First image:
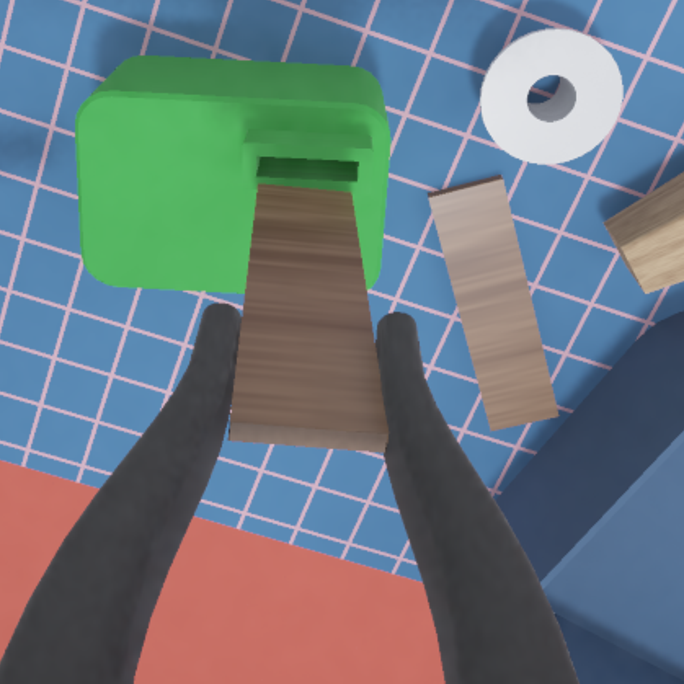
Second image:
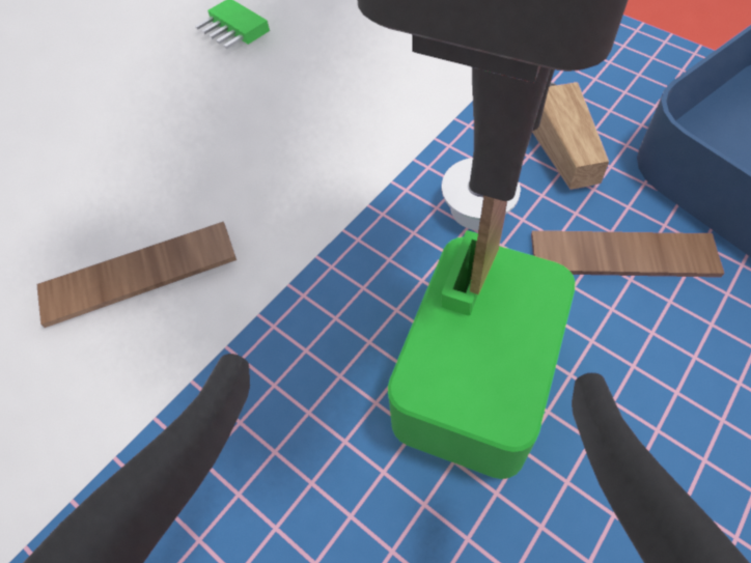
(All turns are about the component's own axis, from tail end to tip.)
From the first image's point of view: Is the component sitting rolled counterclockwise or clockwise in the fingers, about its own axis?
Clockwise

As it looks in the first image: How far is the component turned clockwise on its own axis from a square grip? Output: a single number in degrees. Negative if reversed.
+4

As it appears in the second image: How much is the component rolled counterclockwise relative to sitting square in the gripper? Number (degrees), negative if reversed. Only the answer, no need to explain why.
-4
